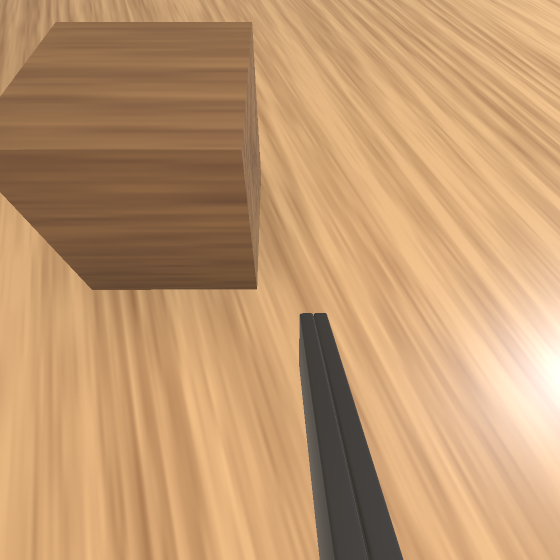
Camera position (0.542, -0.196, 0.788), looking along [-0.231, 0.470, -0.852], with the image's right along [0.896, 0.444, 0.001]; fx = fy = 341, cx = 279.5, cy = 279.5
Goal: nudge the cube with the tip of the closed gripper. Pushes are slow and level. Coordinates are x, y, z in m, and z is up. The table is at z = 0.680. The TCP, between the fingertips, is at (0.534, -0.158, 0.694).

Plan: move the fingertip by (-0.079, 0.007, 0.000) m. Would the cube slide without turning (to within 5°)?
No.
